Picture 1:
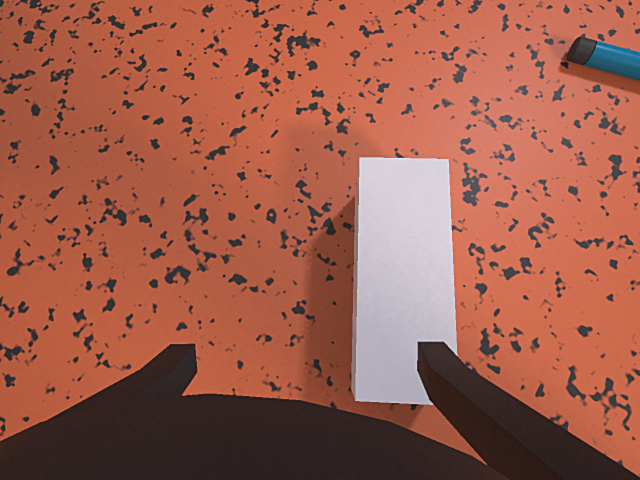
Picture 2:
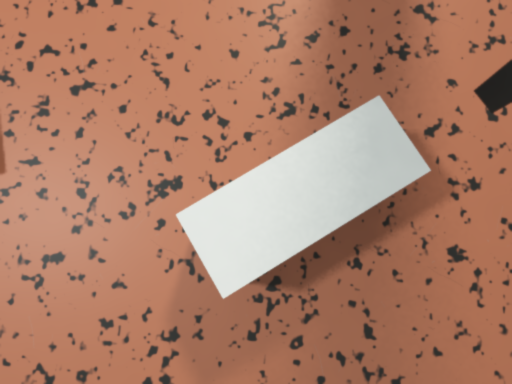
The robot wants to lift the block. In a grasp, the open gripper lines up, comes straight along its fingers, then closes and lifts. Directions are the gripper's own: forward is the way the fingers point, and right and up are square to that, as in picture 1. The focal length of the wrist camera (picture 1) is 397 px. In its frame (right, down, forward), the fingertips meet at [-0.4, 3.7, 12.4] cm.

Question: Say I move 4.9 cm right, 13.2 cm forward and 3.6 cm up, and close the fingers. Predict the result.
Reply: It's held firmly, and lifts cleanly.

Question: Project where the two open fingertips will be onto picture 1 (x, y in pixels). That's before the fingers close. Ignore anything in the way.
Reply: [342, 204] and [454, 201]

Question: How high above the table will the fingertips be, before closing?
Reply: 3.6 cm
